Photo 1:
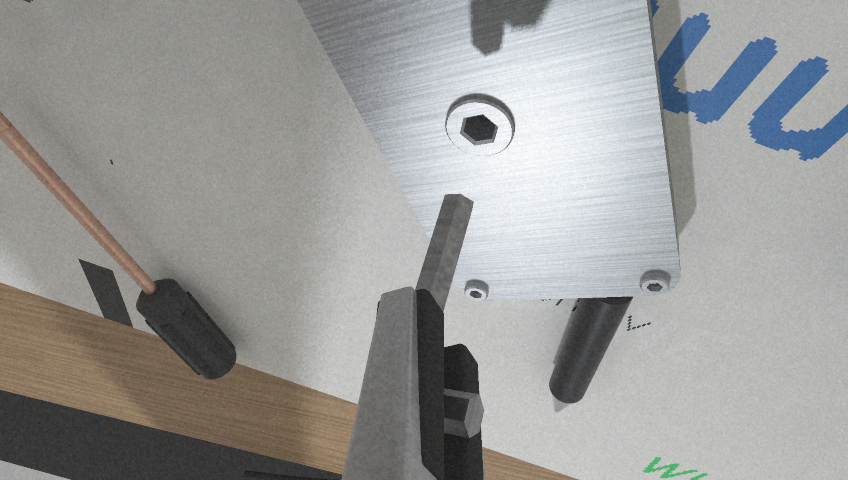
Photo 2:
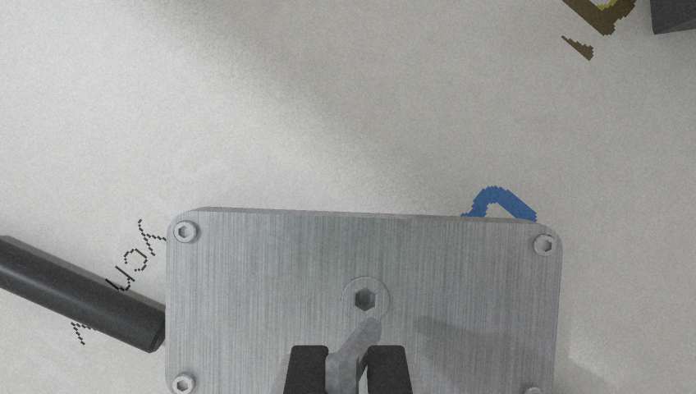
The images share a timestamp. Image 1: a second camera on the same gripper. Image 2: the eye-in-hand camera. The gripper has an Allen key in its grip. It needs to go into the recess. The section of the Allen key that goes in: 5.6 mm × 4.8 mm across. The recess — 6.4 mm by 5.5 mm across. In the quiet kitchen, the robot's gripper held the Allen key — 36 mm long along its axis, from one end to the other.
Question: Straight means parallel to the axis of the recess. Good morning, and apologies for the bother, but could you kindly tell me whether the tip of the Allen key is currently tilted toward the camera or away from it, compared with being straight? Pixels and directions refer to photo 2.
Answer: Away

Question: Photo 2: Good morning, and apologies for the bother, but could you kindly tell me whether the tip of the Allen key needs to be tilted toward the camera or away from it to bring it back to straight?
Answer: Toward

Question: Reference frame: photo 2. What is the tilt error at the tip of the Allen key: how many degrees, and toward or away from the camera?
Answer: 9° away from the camera

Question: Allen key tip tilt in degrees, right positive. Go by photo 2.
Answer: 10
